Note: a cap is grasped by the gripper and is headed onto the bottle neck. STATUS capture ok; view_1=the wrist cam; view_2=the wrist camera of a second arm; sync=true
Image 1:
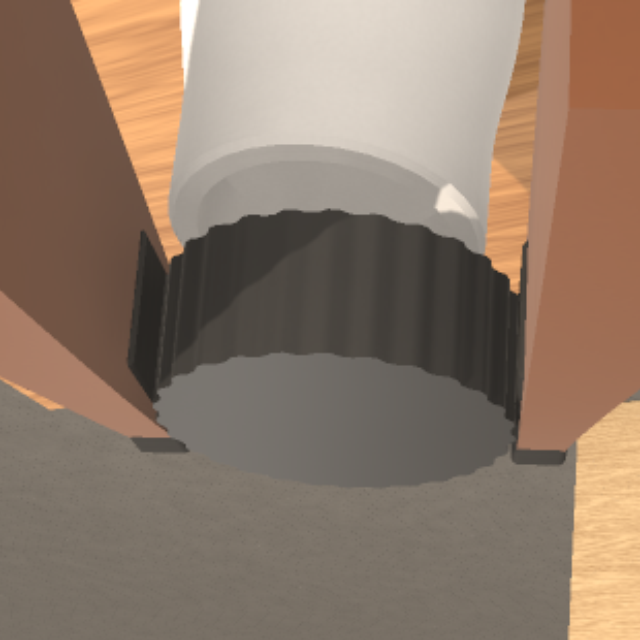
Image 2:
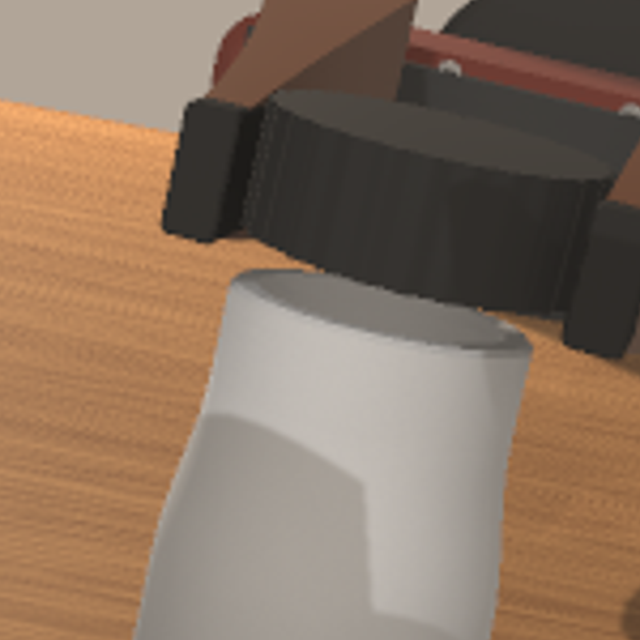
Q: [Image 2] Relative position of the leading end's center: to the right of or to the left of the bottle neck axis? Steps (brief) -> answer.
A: Leading end at (409, 257), bottle neck at (381, 307)
Gap along the axis ≈ 8.3 mm
Pushed straight on, it lands at (397, 314)
Its miss has a component of 17.6 px right
Scale that way ≈ 7.11 px/mm
Offset = 17.6 / 7.11 = 2.5 mm
So: Right
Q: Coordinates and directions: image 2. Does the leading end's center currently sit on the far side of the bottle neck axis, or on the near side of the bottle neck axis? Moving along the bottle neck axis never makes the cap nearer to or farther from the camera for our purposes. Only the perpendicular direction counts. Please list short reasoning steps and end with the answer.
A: Image 2: leading end at (409, 257), bottle neck at (381, 307)
Image 1: leading end at (344, 305), bottle neck at (327, 243)
Let g be the gap along the axis, d the offset away from image 2's camera, and s the offset to the right in image 2
s ≈ 2.5 mm
In image 2 it looks 7.7 mm out along the axis: 0.98 g + 0.18 d = 7.7
In image 1 it looks 7.9 mm out along the axis: 0.85 g - 0.5 d - 0.19 s = 7.9
Solving: g = 8.3 mm, d = -2.6 mm
So: Near side
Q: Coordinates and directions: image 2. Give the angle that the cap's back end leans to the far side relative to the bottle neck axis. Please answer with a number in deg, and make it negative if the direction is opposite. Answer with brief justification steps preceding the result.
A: If it were straight, the cap would be seen about 82° from end-on
It's seen about 78° from end-on
Its back end leans 82 - 78 = 4° to the near side, so its leading end points to the far side
So: -4
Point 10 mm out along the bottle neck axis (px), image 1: (320, 307)
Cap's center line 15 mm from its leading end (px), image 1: (338, 406)
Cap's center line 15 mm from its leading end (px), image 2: (434, 155)
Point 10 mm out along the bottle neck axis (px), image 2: (395, 239)
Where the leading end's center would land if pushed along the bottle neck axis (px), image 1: (350, 253)
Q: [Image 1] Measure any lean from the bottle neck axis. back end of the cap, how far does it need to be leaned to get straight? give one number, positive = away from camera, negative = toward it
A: -3°
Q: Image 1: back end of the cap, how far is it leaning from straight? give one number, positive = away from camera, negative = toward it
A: +3°
